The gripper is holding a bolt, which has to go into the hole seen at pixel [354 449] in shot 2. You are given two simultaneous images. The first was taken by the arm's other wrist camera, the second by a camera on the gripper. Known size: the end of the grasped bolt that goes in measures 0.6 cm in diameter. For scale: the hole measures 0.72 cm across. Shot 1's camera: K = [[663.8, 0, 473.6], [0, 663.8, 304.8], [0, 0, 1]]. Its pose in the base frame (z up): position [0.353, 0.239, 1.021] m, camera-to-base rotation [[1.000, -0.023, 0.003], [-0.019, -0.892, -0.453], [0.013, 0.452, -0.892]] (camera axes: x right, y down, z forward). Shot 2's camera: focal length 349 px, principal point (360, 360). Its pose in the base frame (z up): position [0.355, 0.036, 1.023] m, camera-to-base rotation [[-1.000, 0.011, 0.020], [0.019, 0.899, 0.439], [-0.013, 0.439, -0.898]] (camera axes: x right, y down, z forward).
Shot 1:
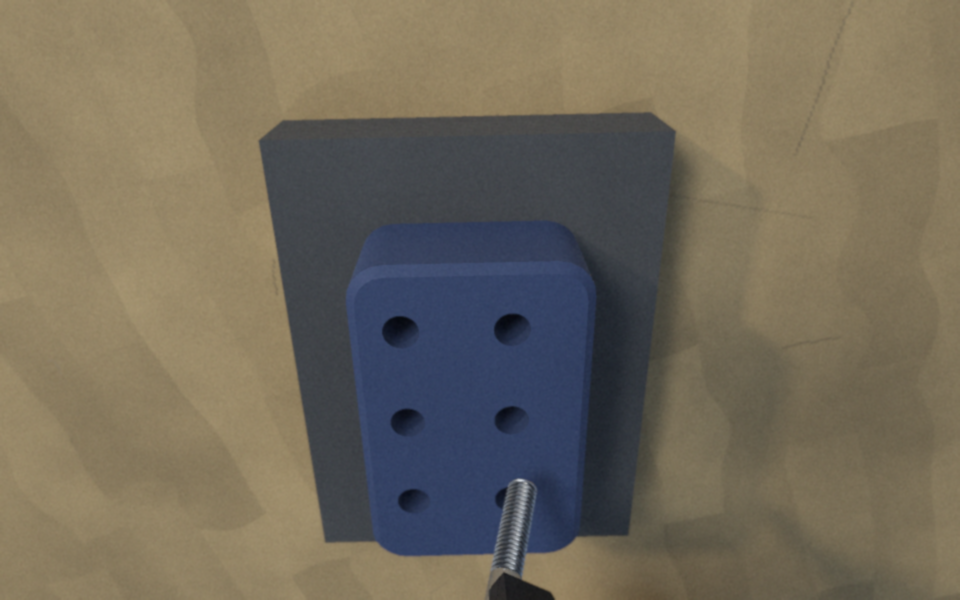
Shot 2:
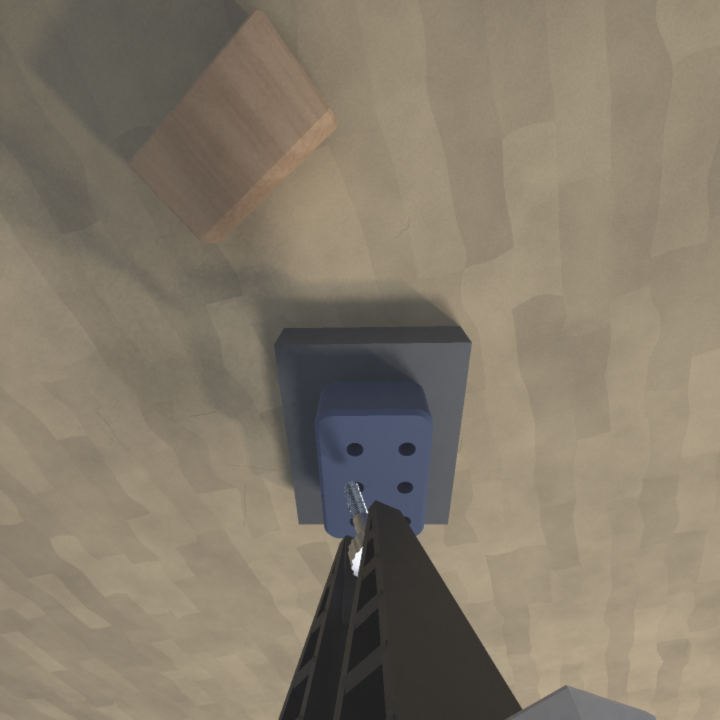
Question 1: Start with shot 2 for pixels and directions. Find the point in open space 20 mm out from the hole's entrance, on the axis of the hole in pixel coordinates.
(353, 486)
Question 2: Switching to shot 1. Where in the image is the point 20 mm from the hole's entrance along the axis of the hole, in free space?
(517, 571)
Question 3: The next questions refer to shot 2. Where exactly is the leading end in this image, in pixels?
(350, 487)
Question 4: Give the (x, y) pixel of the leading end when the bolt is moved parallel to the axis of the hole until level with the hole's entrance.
(351, 471)
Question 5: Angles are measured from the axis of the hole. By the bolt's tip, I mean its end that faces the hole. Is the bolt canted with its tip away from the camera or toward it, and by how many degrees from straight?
Tip away from the camera, 13°
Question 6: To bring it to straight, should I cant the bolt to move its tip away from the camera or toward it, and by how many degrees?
Tip toward the camera, 13°
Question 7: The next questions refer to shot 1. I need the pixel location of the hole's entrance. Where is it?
(510, 499)
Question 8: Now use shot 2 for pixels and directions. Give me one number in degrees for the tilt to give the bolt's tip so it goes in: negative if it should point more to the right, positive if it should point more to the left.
-12°
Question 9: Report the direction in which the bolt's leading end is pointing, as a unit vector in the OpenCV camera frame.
[-0.21, -0.23, 0.95]
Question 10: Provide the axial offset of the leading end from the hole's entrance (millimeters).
9 mm
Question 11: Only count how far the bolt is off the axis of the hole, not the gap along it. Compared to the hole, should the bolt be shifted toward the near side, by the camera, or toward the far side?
Toward the near side, 12 mm.
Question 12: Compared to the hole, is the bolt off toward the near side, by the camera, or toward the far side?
Toward the far side, 12 mm.
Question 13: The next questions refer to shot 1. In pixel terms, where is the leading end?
(522, 487)
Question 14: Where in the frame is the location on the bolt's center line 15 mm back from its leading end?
(510, 554)
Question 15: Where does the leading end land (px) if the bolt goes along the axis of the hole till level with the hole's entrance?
(519, 457)
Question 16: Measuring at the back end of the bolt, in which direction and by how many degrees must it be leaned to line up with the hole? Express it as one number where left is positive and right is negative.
-14°
